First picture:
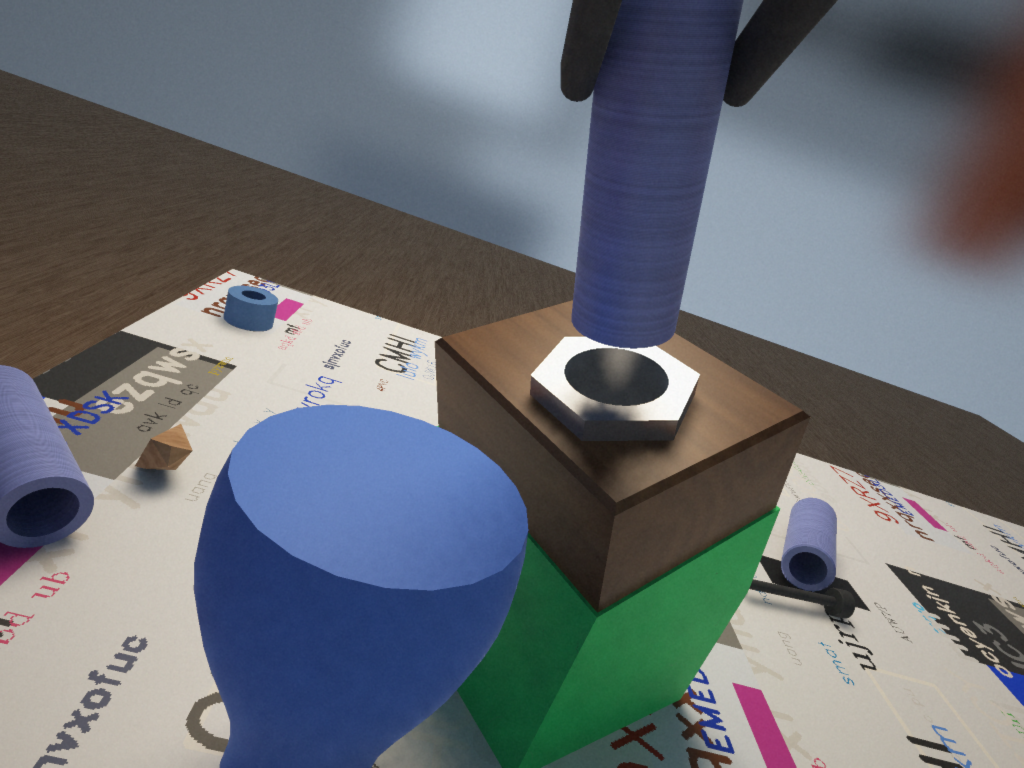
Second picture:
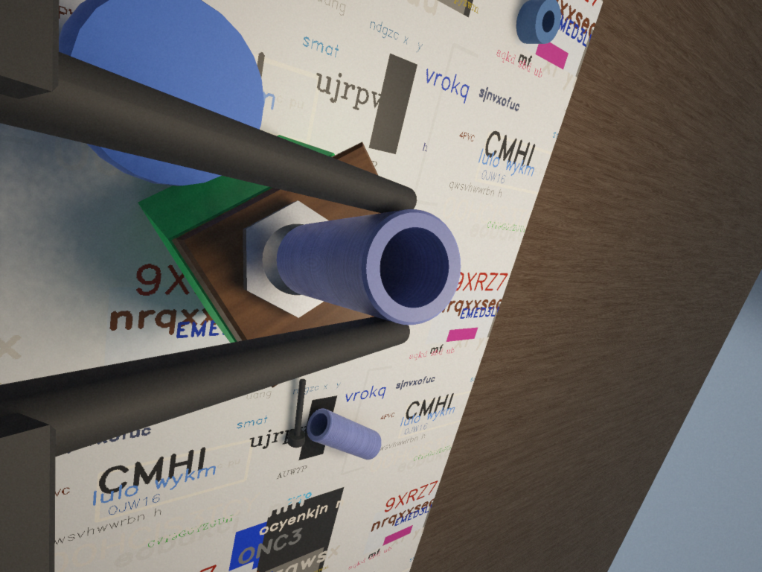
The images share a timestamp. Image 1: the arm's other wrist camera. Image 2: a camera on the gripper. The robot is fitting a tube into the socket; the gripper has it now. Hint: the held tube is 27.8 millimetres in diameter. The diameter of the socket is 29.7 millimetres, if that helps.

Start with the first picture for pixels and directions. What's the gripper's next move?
It's lined up and straight, so slide it straight in.

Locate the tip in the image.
(622, 322)

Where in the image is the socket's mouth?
(616, 374)

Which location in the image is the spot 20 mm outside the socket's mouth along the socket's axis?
(625, 312)

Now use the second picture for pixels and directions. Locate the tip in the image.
(312, 260)

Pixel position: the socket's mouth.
(298, 259)

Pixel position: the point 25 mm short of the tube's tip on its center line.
(336, 261)

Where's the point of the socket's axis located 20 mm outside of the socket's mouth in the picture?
(314, 260)

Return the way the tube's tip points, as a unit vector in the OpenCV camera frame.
[-0.46, -0.07, 0.89]

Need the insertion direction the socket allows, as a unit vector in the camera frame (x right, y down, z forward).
[-0.45, -0.07, 0.89]

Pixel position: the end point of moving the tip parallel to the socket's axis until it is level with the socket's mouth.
(299, 259)

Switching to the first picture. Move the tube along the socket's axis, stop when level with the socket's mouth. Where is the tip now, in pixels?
(615, 373)
